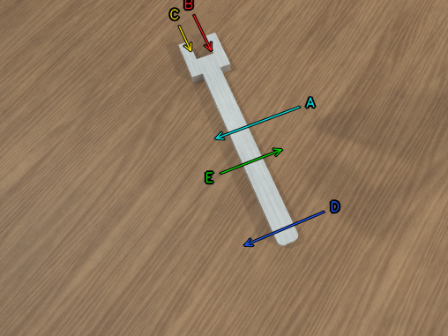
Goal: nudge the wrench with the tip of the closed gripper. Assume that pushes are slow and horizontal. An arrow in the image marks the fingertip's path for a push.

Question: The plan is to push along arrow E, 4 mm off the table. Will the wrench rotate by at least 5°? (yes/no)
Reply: yes
